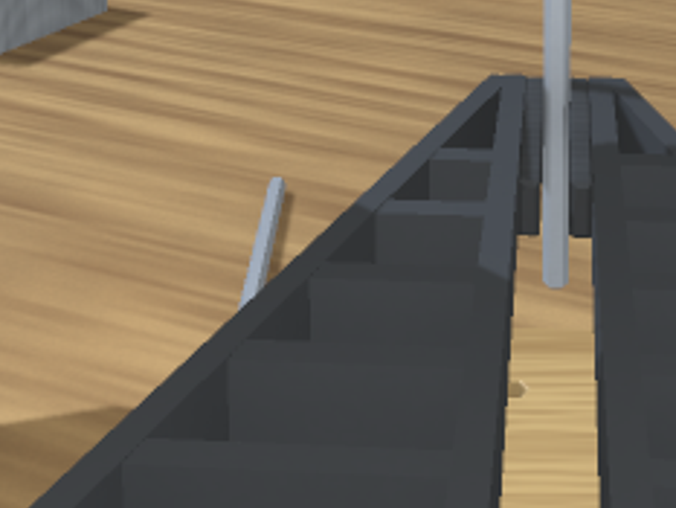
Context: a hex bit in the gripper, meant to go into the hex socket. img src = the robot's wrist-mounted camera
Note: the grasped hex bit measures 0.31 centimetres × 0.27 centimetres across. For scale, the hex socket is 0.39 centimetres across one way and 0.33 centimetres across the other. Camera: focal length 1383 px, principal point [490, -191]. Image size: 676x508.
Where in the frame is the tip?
[555, 283]

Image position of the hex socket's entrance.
[511, 388]

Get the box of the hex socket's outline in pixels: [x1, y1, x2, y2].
[496, 380, 526, 396]

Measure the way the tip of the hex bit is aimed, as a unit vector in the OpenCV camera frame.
[0.00, 0.98, 0.18]

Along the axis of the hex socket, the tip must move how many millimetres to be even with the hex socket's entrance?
14 mm

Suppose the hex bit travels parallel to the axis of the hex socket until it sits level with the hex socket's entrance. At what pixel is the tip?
[553, 394]

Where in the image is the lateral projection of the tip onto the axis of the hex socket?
[512, 277]

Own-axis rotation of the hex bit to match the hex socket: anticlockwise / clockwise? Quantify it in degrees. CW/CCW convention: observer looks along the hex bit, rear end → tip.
Unclear from this view: somewhere between 9° clockwise and 38° anticlockwise. I'd look again from closer, or from another side.

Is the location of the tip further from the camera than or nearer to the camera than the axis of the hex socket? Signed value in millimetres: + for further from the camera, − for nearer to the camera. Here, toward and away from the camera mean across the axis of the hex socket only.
-1

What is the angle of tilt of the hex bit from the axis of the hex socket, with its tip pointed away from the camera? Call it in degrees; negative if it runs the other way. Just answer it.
2

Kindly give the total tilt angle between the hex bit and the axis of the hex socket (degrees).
2°
